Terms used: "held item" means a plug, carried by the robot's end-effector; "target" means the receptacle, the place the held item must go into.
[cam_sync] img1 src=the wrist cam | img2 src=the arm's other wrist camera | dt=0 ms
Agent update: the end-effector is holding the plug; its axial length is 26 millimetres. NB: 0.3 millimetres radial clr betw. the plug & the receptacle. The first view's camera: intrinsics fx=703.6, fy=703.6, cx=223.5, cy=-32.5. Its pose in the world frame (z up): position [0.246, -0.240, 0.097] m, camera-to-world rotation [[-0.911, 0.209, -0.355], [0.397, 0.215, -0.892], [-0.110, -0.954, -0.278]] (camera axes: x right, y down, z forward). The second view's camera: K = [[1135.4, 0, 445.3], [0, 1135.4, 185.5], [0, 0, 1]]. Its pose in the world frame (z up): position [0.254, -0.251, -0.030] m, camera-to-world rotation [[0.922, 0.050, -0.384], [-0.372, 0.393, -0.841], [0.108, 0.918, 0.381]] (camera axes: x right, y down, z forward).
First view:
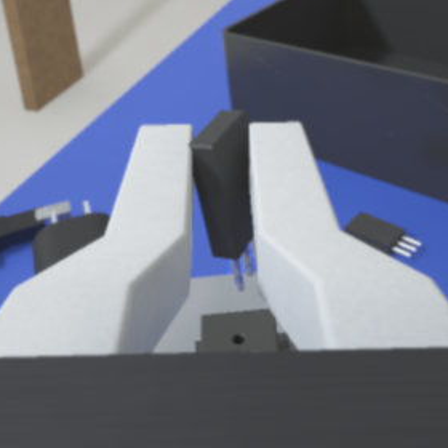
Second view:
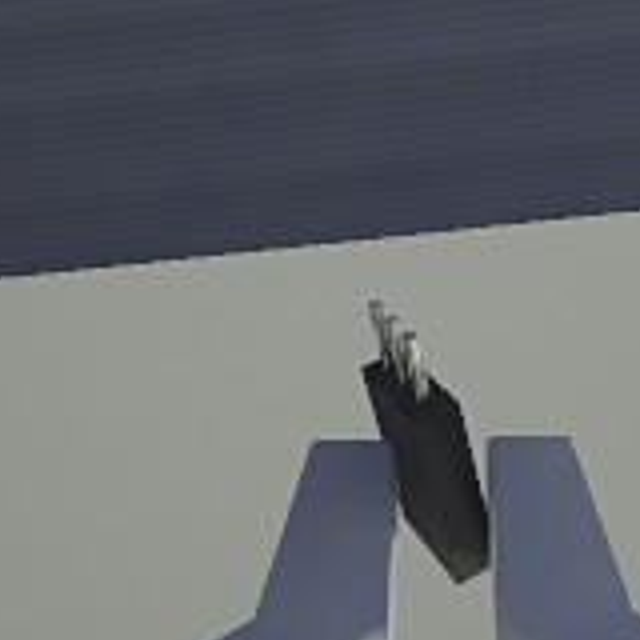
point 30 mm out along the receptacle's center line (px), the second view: (448, 489)
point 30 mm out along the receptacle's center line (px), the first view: (218, 195)
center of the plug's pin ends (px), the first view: (250, 273)
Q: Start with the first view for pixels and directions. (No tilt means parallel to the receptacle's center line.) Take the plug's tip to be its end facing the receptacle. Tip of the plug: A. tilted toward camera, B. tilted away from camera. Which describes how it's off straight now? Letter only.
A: A
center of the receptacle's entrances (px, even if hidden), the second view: (408, 186)
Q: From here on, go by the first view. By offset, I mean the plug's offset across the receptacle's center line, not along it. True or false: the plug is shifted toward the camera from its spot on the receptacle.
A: False
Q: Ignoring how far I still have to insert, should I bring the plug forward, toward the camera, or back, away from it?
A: I should bring it forward.
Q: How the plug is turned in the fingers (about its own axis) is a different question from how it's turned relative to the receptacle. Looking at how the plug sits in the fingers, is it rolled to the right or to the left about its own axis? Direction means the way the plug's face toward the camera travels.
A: left
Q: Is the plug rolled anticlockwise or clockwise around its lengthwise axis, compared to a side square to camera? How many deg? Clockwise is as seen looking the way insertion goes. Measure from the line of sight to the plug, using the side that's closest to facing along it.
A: 33° clockwise
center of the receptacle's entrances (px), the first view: (239, 355)
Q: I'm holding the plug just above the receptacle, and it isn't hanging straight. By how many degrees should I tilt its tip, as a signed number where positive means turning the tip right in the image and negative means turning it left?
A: -5°
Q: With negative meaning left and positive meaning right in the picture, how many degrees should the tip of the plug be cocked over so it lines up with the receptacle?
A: -5°
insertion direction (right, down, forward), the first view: [0.11, 0.95, 0.28]
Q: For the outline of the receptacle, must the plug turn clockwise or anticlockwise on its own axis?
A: anticlockwise
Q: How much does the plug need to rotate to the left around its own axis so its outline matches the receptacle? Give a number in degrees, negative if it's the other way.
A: -27
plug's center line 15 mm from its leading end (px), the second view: (426, 453)
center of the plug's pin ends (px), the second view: (390, 319)
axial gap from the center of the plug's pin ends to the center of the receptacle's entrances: 13.4 mm
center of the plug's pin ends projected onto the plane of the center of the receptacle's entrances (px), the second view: (370, 178)
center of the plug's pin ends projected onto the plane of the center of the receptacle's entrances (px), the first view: (258, 341)
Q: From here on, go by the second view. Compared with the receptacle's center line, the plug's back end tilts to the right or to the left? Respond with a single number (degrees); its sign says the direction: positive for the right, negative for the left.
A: 6
